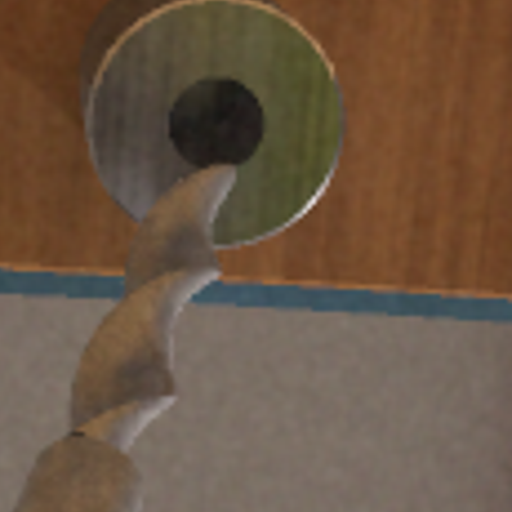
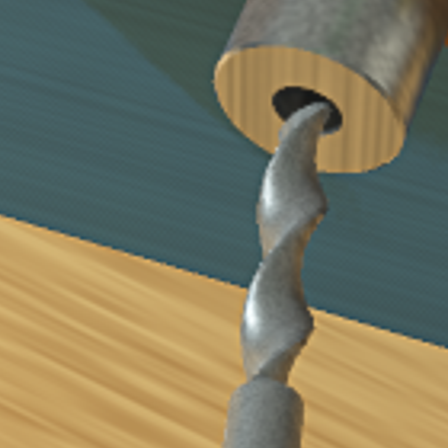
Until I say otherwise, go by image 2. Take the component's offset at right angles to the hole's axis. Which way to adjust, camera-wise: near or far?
Far.
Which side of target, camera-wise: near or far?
Near.
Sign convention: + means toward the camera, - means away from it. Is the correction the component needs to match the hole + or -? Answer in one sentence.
The correction is -.
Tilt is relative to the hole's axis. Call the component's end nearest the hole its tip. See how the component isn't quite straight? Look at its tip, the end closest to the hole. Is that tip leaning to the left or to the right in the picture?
Left
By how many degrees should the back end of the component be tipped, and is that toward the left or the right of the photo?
10°, toward the left.
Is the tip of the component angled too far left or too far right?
Too far left
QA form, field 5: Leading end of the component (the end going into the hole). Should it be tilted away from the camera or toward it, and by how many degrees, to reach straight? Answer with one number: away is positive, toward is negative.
-17°
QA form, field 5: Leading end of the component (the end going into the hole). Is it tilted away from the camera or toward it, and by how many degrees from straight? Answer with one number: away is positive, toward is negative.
17°
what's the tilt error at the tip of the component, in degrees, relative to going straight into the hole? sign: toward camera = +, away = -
-17°
